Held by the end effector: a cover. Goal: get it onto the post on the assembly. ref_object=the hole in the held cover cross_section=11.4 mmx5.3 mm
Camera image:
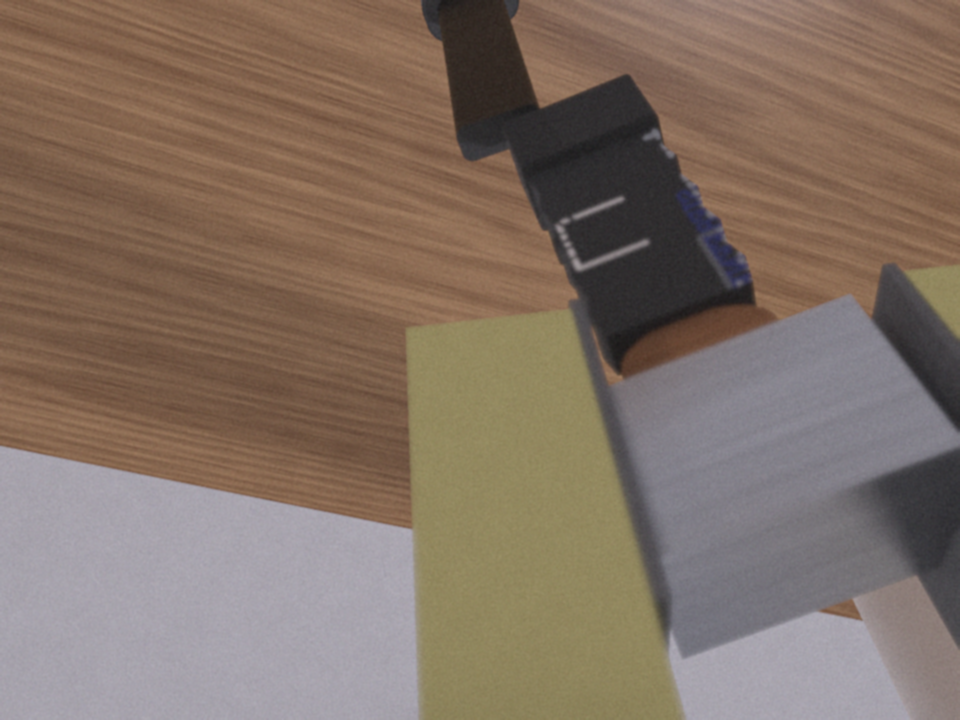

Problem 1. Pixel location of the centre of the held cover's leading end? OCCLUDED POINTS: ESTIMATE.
[573, 131]

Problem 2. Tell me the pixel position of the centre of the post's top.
[501, 133]

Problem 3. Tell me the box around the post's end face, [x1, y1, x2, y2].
[453, 100, 548, 164]

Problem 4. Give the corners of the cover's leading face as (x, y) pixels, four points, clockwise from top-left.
[499, 123], [629, 70], [644, 138], [522, 187]

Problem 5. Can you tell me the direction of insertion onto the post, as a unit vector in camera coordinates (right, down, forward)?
[-0.08, -0.60, 0.80]

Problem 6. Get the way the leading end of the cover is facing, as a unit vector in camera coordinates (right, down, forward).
[-0.21, -0.67, 0.71]

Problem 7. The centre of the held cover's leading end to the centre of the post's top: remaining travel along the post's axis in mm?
7.7 mm

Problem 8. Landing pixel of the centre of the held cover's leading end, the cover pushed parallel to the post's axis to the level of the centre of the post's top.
[564, 105]

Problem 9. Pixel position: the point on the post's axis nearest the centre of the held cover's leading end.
[507, 159]

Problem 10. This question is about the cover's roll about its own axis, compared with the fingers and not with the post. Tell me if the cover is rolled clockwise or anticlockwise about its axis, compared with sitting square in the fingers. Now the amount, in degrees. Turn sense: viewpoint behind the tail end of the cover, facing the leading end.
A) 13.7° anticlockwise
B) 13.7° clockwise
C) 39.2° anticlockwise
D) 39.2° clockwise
A

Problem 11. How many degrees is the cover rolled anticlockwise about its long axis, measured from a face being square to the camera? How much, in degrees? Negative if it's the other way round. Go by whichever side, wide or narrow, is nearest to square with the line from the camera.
-10.8

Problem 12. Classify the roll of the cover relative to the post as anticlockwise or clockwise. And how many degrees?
anticlockwise, 0.3°

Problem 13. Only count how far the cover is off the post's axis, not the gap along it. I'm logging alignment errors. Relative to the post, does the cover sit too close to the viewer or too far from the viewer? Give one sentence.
It sits too close to the viewer.

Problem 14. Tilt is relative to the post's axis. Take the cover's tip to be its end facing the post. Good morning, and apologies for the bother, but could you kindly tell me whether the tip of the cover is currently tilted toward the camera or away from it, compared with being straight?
Toward

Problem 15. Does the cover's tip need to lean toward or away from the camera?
It needs to lean away from the camera.

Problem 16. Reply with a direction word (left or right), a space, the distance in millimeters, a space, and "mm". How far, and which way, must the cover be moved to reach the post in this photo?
left 8.4 mm

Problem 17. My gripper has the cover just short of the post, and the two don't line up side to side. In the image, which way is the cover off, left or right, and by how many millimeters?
Right, 8.4 mm
